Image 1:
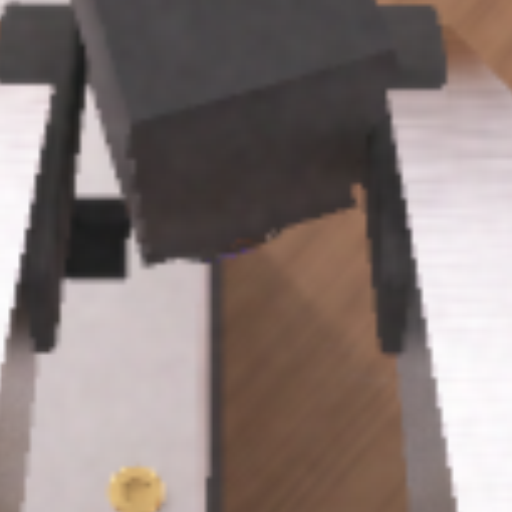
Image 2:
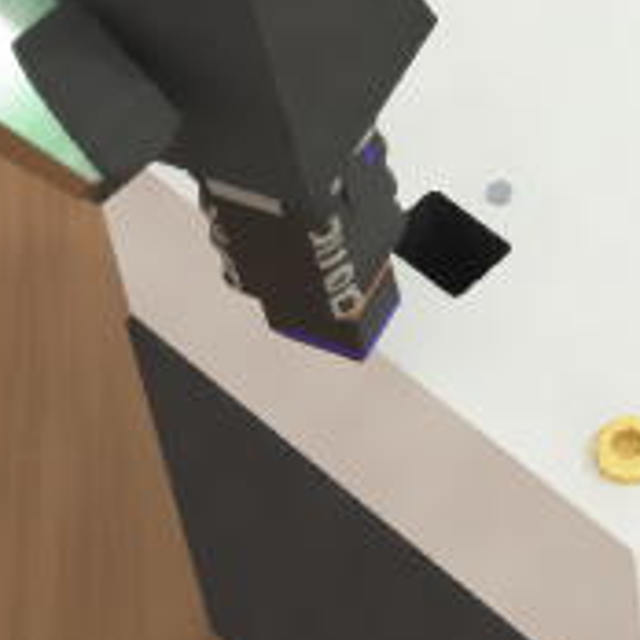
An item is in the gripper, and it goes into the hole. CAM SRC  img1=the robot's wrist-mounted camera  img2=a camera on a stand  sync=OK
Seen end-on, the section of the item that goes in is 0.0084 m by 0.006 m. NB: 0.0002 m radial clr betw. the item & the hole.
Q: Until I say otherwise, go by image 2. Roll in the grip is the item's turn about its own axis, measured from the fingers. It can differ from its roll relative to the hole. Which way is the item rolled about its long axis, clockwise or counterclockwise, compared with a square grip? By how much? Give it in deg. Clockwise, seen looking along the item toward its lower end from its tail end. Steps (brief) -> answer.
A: Across its lower end, its midline runs from (295, 308) to (379, 336)
Square in the fingers, that would run from (304, 297) to (371, 347)
So it's rolled about 17° counterclockwise
So: 17 degrees counterclockwise

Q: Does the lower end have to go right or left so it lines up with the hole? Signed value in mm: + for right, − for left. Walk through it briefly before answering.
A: Lower end at (337, 322), hole at (444, 243)
Gap along the axis ≈ 3.4 mm
Pushed straight in, it lands at (343, 349)
Its miss has a component of 118.9 px left
Scale that way ≈ 13.56 px/mm
Offset = 118.9 / 13.56 = 8.8 mm
So: 8.8

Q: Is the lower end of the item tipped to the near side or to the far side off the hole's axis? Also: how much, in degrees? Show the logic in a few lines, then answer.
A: If it were straight, the item would be seen about 36° from end-on
It's seen about 37° from end-on
Its tail end leans 37 - 36 = 1° to the far side, so its lower end points to the near side
So: 1 degree to the near side

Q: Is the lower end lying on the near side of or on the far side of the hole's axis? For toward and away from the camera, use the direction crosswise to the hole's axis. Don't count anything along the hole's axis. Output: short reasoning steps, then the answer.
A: Image 2: lower end at (337, 322), hole at (444, 243)
Image 1: lower end at (216, 219), hole at (96, 238)
Let g be the gap along the axis, d the offset away from image 2's camera, and s the offset to the right in image 2
s ≈ -8.8 mm
In image 2 it looks -4.3 mm out along the axis: 0.6 g + 0.8 d + 0.02 s = -4.3
In image 1 it looks -1.6 mm out along the axis: 0.3 g - 0.55 d + 0.78 s = -1.6
Solving: g = 3.4 mm, d = -7.7 mm
So: Near side

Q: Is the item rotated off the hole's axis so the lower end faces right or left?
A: Right

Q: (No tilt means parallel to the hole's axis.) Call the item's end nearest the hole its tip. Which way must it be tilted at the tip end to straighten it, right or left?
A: left

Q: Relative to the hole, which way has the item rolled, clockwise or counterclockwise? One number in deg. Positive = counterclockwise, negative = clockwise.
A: 17

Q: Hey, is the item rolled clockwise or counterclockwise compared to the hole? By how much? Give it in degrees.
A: 17 degrees counterclockwise

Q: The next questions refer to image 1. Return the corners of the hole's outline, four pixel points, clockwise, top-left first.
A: (66, 196), (130, 197), (127, 281), (62, 280)

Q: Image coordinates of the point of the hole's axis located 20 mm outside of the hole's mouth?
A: (75, 173)

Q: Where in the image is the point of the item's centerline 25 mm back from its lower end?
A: (218, 145)

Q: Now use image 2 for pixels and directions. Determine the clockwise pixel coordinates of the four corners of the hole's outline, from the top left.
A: (374, 238), (433, 187), (515, 247), (456, 300)

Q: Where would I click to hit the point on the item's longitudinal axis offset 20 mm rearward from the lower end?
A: (285, 150)

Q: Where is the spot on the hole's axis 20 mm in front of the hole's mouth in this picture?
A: (417, 75)

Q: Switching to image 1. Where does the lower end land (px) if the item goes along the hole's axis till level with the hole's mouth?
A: (217, 230)
